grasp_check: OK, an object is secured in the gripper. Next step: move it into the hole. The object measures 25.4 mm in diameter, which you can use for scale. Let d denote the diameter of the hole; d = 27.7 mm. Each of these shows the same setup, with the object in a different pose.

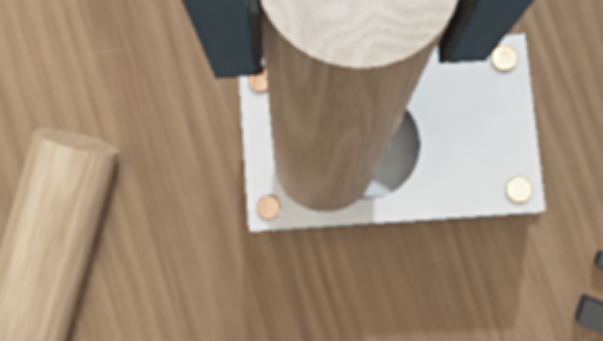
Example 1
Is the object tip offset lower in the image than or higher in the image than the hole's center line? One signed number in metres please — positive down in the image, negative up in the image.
0.0042

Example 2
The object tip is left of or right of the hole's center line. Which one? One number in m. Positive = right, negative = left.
-0.0096

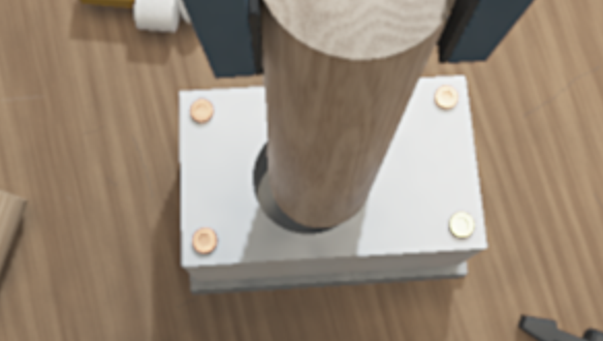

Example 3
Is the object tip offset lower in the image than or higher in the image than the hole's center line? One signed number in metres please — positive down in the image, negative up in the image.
-0.0003

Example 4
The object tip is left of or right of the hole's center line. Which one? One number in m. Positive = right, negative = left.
0.0032

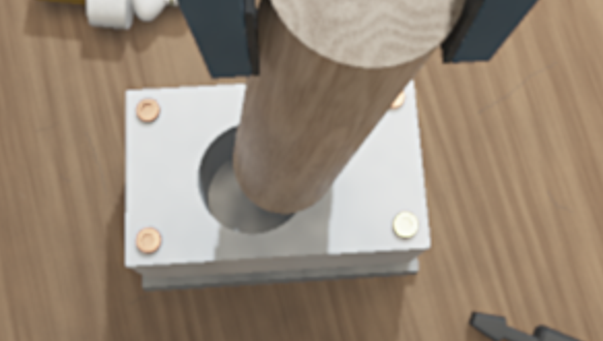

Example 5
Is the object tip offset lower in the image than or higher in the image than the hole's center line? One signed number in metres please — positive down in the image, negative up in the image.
-0.0036

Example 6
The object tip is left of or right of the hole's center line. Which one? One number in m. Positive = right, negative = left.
0.0078

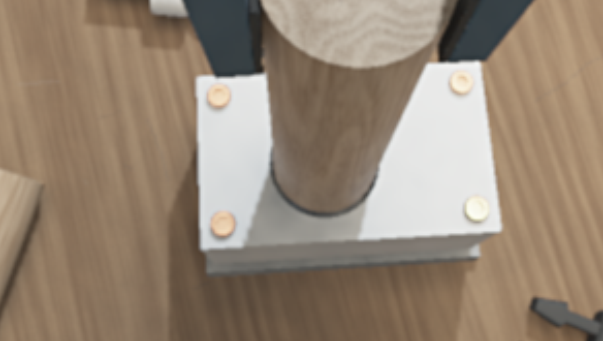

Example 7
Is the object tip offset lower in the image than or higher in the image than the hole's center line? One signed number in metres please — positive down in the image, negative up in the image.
0.0000

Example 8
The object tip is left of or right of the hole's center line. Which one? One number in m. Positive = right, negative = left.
0.0000

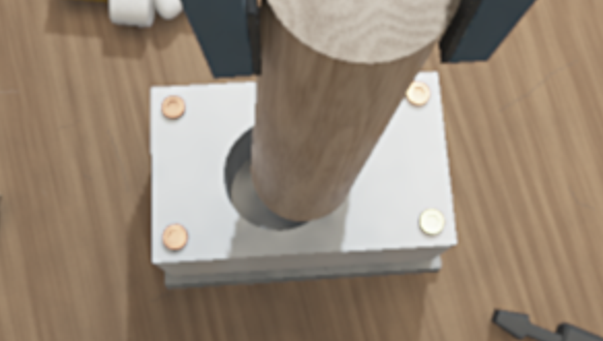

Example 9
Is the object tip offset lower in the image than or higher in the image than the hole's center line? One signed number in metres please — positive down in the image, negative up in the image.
-0.0010

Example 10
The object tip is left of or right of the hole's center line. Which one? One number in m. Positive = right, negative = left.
0.0059

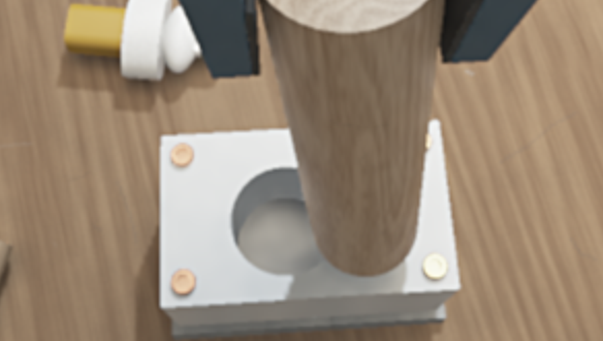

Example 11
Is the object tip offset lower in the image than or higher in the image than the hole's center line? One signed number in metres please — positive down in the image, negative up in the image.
0.0034

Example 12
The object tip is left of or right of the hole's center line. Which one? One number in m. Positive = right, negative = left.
0.0193

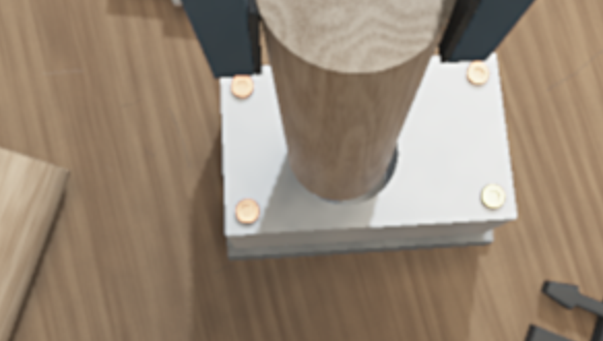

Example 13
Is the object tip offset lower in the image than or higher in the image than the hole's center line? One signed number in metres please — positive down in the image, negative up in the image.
0.0011

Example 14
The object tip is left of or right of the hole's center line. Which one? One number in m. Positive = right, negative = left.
-0.0021

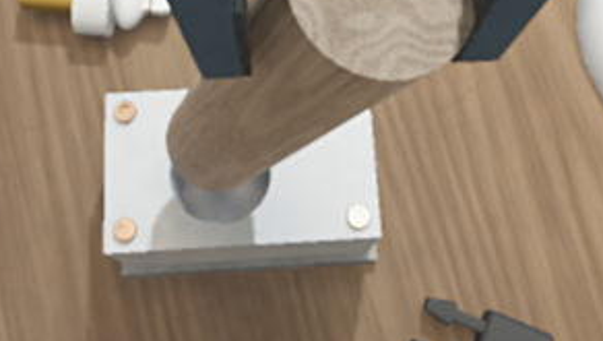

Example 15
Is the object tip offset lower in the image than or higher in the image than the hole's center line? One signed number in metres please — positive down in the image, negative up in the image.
-0.0034

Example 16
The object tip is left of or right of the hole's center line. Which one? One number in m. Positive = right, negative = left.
0.0009
